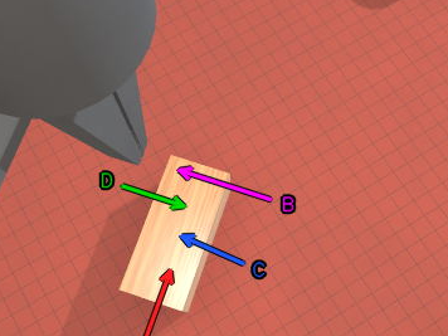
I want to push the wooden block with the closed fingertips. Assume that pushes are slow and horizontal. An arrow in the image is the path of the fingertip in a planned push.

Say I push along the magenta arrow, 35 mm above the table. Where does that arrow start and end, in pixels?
From (270, 199) to (179, 170)

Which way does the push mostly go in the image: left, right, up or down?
left

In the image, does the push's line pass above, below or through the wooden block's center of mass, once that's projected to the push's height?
Above it

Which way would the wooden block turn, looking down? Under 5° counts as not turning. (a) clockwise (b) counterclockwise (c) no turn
b
